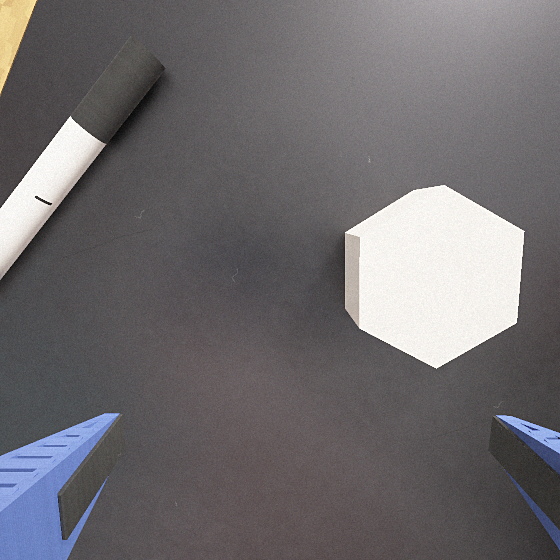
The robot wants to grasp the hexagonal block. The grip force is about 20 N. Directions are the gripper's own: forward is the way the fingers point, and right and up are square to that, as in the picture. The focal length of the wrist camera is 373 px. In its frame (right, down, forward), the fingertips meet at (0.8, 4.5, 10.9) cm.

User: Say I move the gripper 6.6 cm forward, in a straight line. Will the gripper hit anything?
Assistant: Yes.

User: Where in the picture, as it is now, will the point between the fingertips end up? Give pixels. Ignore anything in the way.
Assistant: (296, 350)

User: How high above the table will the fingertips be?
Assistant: 0.8 cm

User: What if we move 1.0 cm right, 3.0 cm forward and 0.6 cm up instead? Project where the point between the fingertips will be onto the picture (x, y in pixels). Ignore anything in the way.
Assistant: (329, 370)

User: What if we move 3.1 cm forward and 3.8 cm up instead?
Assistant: (303, 284)

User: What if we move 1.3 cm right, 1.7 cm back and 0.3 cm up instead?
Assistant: (367, 463)

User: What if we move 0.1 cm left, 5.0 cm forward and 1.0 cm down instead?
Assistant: (295, 385)

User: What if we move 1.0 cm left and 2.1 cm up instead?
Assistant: (275, 362)

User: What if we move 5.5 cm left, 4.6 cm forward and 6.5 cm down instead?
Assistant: (172, 504)

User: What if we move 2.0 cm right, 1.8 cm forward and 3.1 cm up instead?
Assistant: (368, 313)
